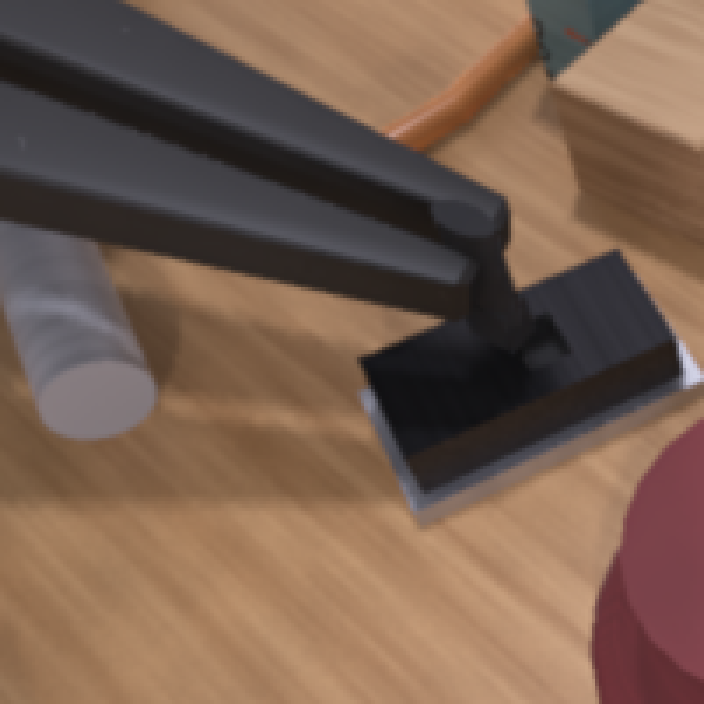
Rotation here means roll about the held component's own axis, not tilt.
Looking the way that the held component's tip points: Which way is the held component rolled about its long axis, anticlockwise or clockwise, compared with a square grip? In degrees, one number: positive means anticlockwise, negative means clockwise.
-15.9
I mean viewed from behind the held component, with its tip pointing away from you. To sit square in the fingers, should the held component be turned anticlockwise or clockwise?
anticlockwise
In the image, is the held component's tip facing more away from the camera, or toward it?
away
